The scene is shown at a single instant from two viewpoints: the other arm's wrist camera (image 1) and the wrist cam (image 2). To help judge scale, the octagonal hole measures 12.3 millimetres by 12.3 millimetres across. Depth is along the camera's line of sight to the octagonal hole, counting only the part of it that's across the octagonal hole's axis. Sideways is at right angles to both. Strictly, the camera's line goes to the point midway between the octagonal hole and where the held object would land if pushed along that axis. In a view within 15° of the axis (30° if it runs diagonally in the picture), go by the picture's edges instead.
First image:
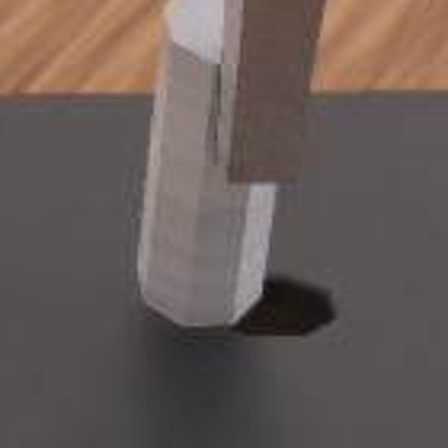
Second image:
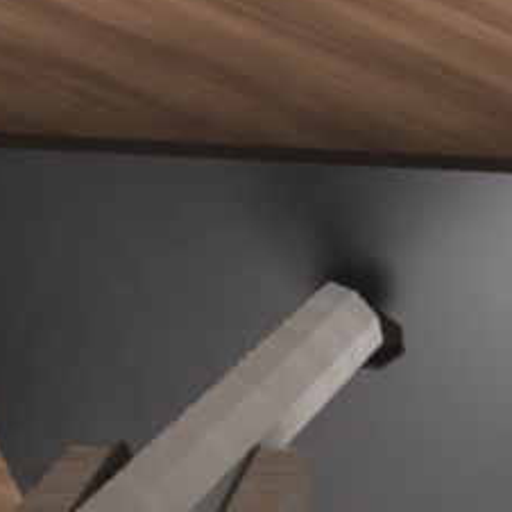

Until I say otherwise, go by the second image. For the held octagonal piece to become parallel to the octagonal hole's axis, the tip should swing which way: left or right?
Left

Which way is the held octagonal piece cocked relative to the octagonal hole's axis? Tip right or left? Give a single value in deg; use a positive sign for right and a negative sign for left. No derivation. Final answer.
19

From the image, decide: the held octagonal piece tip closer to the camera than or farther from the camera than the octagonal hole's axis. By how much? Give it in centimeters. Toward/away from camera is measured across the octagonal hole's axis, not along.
0.61 cm closer

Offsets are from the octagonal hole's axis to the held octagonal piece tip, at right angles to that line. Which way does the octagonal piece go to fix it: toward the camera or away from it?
Away from the camera, 6.1 mm.

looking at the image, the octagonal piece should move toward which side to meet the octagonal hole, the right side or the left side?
the right side

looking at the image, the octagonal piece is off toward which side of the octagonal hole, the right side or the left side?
the left side
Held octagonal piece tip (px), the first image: x=198, y=282
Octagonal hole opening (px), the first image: x=266, y=304
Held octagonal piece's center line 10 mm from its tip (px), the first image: x=207, y=208
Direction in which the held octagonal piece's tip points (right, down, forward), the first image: [0.00, 0.74, 0.67]
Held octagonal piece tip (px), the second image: x=348, y=316
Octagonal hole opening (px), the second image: x=358, y=337
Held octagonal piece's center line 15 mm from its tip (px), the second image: x=257, y=407
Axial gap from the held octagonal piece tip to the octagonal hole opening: 0.22 cm
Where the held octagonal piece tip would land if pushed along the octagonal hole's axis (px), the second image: x=355, y=304
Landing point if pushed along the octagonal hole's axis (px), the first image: x=197, y=303
